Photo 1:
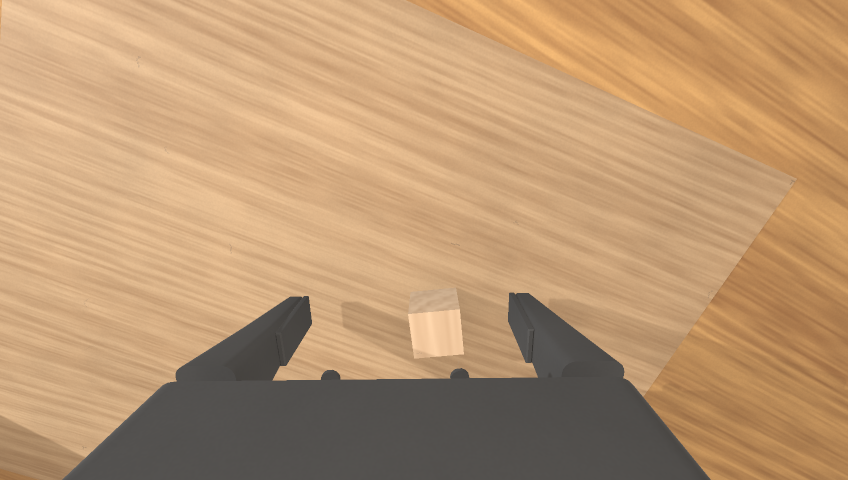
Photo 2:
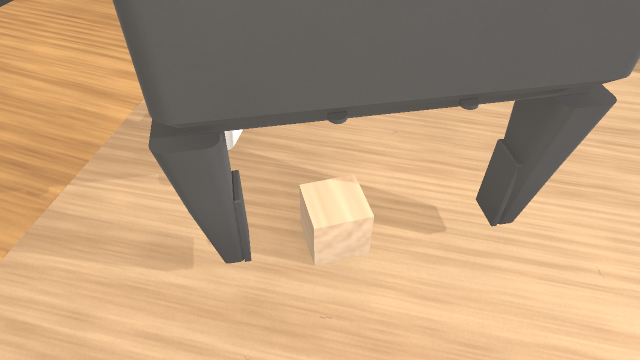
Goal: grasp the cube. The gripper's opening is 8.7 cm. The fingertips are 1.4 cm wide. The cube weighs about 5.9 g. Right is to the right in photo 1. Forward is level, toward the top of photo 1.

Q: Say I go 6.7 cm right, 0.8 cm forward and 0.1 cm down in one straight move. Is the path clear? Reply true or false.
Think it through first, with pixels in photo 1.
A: Path of the gripper's tip: (409, 308) to (561, 291)
Height above the table: 1.2 cm to 1.0 cm
After 4.5 cm, a finger hits the cube at (410, 302).
Answer: false
